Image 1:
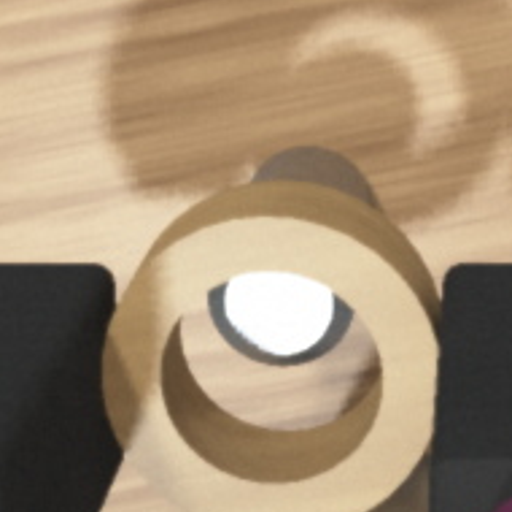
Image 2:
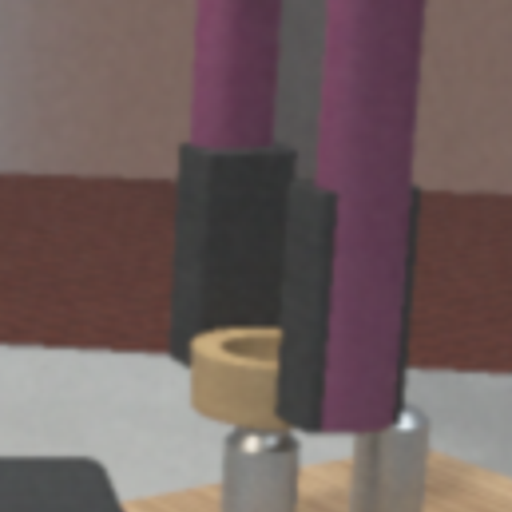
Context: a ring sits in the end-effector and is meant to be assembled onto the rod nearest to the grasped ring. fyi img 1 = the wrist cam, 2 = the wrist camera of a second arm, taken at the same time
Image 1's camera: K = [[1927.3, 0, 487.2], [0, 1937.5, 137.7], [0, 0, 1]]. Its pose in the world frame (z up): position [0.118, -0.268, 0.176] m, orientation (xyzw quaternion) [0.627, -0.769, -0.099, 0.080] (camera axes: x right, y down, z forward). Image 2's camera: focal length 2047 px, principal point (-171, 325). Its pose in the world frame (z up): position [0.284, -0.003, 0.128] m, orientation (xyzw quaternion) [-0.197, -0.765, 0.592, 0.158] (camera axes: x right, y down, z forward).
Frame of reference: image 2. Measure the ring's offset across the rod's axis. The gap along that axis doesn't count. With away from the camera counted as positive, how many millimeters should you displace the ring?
-1 mm

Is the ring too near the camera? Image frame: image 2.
No
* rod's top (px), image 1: (279, 303)
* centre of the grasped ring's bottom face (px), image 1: (285, 332)
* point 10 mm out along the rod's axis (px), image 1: (264, 349)
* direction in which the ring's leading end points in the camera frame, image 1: [0.00, -0.25, 0.97]
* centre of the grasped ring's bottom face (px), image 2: (268, 408)
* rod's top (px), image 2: (263, 430)
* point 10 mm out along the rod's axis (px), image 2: (266, 370)
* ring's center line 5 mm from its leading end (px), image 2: (270, 378)
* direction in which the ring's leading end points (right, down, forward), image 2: [-0.01, 0.97, 0.25]
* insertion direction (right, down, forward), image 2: [-0.01, 0.97, 0.25]
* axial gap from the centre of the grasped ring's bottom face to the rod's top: 3 mm
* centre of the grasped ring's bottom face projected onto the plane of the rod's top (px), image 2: (266, 428)
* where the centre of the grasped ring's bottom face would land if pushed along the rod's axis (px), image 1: (289, 317)
